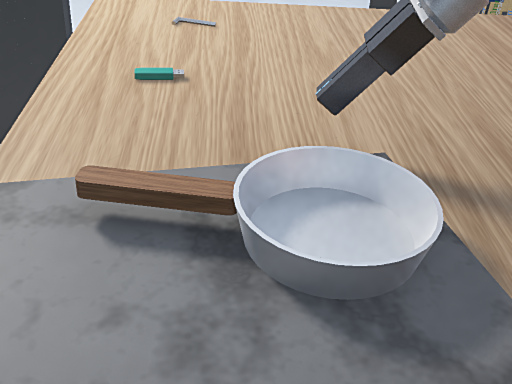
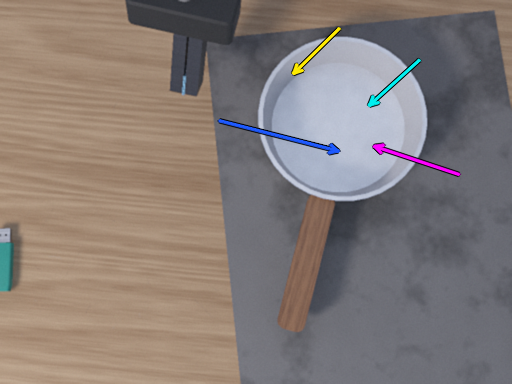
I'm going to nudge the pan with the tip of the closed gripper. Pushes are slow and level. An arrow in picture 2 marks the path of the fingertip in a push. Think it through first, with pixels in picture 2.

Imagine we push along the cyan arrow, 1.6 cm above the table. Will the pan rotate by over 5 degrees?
Center of mass: (336, 134)
Path: (419, 60) to (369, 105)
Looking along the push, its line passes 0.1 cm left of the center of mass.
That leaves almost no lever to turn it.
Answer: No.
